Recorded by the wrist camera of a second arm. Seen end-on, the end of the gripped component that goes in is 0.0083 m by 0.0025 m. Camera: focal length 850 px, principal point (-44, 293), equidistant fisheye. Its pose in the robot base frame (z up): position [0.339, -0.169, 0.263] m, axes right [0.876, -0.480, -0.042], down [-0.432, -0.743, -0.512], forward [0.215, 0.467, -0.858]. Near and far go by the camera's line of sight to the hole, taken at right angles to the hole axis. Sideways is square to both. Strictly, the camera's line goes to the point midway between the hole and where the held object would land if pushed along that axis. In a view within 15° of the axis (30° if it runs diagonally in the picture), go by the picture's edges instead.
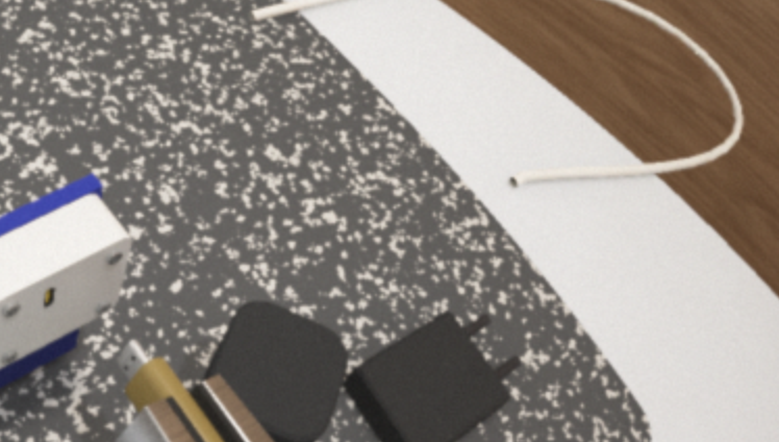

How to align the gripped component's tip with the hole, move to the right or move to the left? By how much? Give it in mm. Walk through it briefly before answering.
Tip at (125, 350), hole at (49, 297)
Gap along the axis ≈ 21.8 mm
Pushed straight in, it lands at (74, 279)
Its miss has a component of 30.9 px to the right
Scale that way ≈ 4.23 px/mm
Offset = 30.9 / 4.23 = 7.3 mm
=> Left, 7.3 mm
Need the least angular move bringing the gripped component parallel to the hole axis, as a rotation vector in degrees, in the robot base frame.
[2, 0, 1]
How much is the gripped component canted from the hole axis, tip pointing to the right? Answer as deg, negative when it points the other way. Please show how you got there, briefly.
Tip at (125, 350)
10 mm back along its center line: (150, 384)
If it were straight, that would be at (150, 385)
The difference has a component of 0.2 px to the left
At about 4.51 px/mm, that's 0.2 / 4.51 = 0.0 mm
Its tail end leans asin(0.0 / 10) = 0° that way
=> 0
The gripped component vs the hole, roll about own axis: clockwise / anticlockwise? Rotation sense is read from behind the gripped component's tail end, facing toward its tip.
Clockwise
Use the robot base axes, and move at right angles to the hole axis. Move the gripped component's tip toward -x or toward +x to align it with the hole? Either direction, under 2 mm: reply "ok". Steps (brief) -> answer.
Move to the right ≈ -7.3 mm, along [0.93, 0.00, 0.36]
Move away from the viewer ≈ 0.2 mm, along [0.36, 0.00, -0.93]
x: -7.3 × 0.93 + 0.2 × 0.36 = -6.7 mm
=> -x
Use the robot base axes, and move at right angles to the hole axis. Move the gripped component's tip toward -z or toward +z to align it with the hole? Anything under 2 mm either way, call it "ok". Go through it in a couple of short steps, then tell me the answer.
Move to the right ≈ -7.3 mm, along [0.93, 0.00, 0.36]
Move away from the viewer ≈ 0.2 mm, along [0.36, 0.00, -0.93]
z: -7.3 × 0.36 + 0.2 × -0.93 = -2.8 mm
=> -z
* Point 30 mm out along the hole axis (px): (119, 398)
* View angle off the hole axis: 66°
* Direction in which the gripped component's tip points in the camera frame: [-0.47, -0.74, 0.49]
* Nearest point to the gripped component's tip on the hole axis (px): (99, 369)
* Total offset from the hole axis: 7.3 mm
